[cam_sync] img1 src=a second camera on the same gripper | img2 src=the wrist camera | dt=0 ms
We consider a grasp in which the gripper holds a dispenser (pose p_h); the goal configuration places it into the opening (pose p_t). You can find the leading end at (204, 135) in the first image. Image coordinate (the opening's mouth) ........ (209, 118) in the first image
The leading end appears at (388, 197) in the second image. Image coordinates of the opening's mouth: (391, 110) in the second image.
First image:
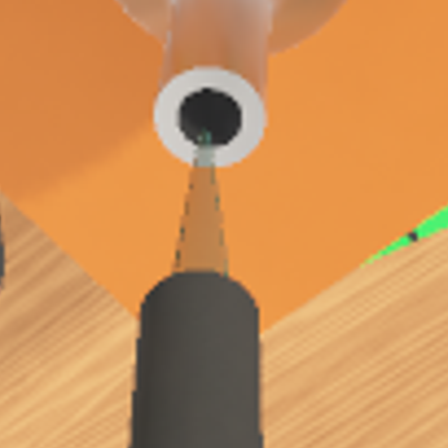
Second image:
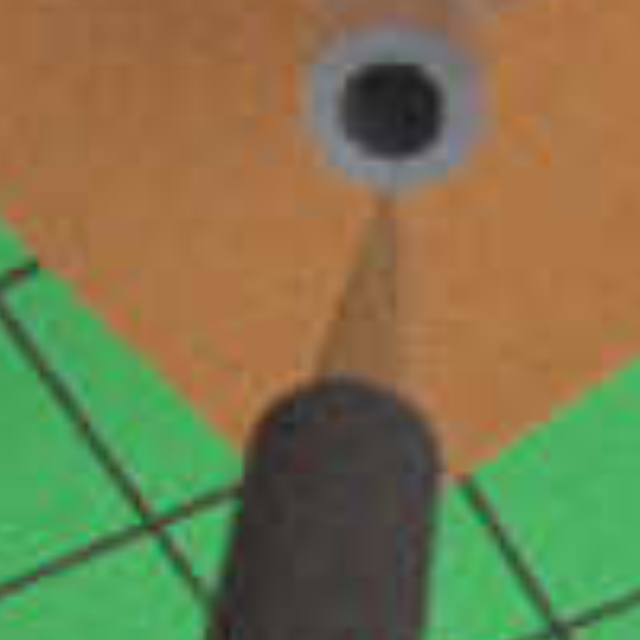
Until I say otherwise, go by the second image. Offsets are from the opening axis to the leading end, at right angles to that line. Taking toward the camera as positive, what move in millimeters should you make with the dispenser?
2.1 mm

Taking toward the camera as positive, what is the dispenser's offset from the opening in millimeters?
-2.1 mm

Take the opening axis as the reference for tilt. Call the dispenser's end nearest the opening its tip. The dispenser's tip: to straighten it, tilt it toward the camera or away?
Toward, by 2°.

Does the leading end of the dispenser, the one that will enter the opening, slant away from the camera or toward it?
away

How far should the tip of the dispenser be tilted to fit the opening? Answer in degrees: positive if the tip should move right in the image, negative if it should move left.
-2°

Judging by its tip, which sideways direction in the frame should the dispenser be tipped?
Left

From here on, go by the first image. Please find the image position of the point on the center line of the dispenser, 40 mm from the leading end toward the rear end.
(197, 375)

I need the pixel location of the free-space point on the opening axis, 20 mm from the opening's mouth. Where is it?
(199, 211)

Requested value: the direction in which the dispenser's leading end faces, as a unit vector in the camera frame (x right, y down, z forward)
[-0.06, -0.60, 0.80]

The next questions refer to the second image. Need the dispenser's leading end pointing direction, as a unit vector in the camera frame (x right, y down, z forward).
[0.04, -0.51, 0.86]

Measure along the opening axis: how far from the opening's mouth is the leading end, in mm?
8.0 mm

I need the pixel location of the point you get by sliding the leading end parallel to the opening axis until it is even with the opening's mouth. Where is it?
(393, 140)

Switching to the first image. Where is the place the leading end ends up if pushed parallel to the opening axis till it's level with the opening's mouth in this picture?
(208, 100)

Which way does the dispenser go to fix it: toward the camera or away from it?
Away from the camera, 2.1 mm.

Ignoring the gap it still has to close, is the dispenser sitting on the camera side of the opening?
Yes
